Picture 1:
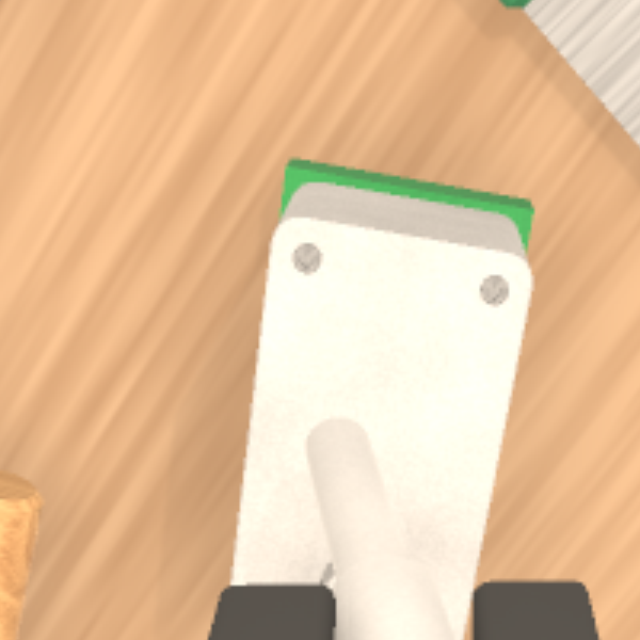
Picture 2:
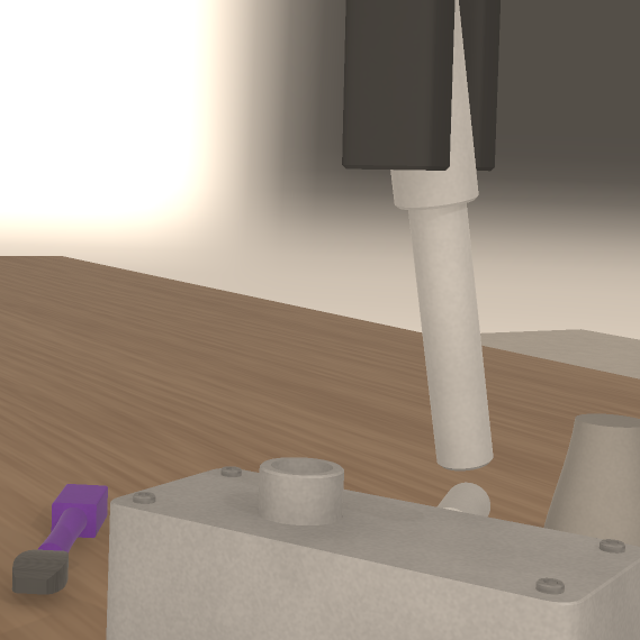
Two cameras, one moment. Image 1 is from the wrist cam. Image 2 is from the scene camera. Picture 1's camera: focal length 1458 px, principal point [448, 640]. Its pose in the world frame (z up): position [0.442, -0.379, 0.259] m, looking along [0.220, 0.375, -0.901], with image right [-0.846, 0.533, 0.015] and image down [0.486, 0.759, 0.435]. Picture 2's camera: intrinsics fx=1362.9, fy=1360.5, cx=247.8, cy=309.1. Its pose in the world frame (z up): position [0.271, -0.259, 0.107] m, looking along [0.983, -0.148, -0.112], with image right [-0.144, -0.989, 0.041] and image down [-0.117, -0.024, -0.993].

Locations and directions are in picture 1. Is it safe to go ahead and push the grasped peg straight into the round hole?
Not yet. Swing the grasped peg's rear end 11 deg left and 5 deg towards the camera, pivoting on its leading end. Move the grasped peg 7 mm right and 27 mm away from the camera. Then guide it straight in.
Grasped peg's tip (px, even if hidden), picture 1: [336, 445]
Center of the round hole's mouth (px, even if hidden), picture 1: [364, 611]
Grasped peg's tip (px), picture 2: [465, 462]
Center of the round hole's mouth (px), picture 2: [302, 466]
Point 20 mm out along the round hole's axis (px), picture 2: [307, 353]
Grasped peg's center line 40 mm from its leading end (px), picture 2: [439, 229]
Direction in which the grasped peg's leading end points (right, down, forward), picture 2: [0.14, 0.97, 0.22]
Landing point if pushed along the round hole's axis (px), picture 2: [464, 484]
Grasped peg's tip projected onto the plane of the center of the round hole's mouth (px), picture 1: [338, 437]

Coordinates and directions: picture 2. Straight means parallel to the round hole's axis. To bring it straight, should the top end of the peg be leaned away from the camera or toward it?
Lean it 7 degrees away from the camera.

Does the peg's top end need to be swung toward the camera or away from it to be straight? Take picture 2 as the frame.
The top end needs to be swung away from the camera.

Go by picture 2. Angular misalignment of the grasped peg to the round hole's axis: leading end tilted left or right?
Right

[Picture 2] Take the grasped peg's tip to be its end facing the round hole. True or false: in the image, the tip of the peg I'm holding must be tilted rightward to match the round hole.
False
